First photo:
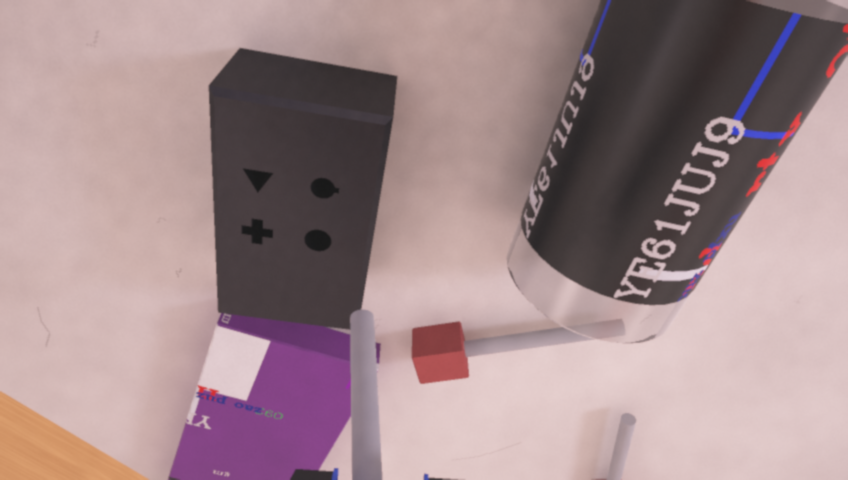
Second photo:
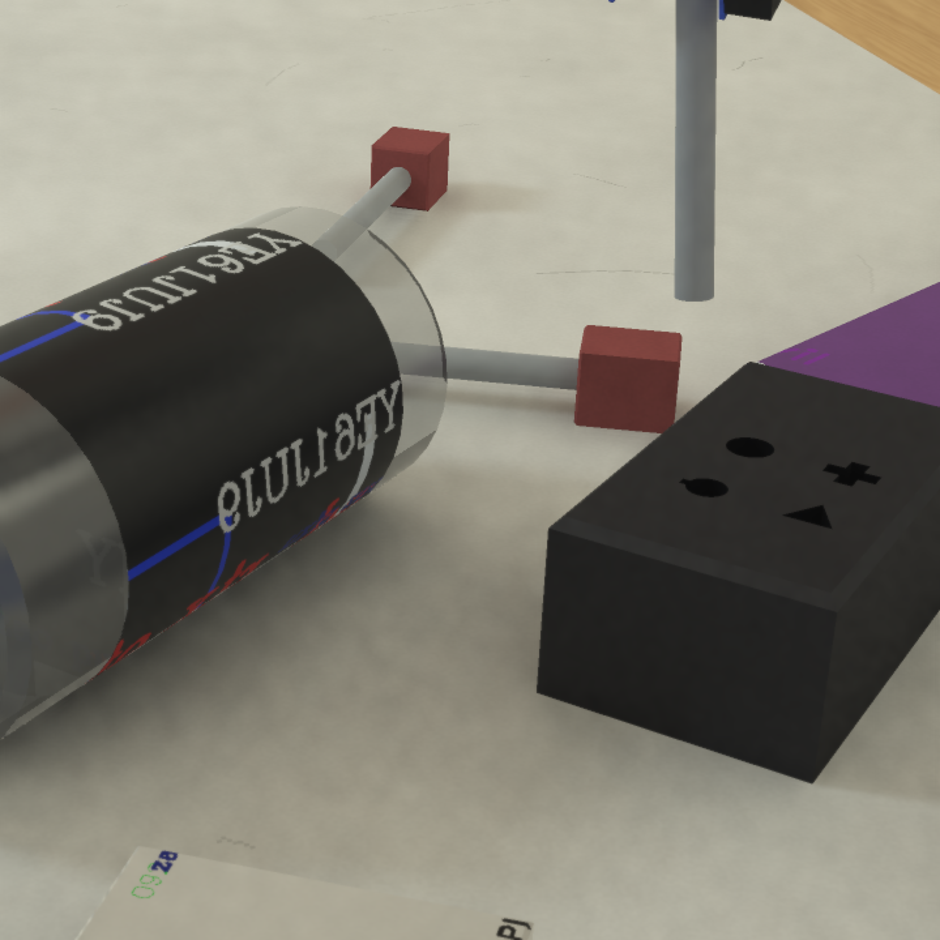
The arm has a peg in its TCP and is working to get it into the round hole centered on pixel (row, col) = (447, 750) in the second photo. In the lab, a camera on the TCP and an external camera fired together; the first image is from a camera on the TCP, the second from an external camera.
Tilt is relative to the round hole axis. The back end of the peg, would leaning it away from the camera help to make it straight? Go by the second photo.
No
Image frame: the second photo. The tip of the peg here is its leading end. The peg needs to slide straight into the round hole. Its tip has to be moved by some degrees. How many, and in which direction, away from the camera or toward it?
5 degrees, away from the camera.
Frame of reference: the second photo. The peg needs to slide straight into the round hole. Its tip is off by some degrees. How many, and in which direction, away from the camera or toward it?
5 degrees, toward the camera.
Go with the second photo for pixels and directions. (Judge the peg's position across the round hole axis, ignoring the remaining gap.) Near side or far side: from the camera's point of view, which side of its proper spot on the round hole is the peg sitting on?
Far side
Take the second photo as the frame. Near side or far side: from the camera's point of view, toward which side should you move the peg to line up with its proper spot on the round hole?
Near side
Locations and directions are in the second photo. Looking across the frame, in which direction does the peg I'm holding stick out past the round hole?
To the left.
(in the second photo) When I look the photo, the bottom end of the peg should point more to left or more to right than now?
left
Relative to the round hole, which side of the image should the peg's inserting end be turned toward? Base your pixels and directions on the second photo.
Left
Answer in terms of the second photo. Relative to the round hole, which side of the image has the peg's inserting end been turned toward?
Right
